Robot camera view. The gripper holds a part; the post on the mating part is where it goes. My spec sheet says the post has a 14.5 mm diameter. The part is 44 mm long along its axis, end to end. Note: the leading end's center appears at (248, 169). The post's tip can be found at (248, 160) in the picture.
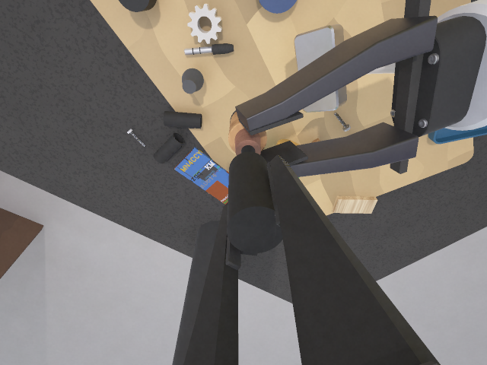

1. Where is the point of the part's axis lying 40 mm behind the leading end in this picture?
(255, 223)
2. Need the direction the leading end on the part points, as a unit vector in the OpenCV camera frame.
[-0.04, -0.47, 0.88]
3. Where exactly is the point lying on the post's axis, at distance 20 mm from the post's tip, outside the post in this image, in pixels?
(249, 183)
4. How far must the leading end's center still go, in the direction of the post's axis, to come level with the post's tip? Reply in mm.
9.1 mm
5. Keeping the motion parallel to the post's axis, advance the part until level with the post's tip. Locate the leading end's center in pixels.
(248, 160)
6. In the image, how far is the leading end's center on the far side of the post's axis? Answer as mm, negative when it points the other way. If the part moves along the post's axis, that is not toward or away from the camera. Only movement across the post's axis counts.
-0.1
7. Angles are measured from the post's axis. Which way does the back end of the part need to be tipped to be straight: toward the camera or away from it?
The back end needs to be tipped away from the camera.
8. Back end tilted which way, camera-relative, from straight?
Toward the camera.
